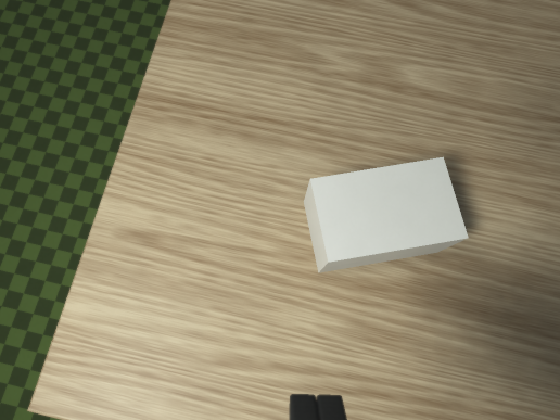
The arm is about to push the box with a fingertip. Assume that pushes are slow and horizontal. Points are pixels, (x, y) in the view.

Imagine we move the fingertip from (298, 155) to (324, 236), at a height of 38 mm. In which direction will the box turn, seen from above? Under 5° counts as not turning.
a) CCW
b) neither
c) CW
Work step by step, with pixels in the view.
In the view, it goes mostly down.
The center of mass is at (377, 218). Projected to the push's height, it's at (382, 213).
The push's line passes left of the center of mass.
Pushing down, left of the center of mass, turns it counterclockwise.
Answer: a
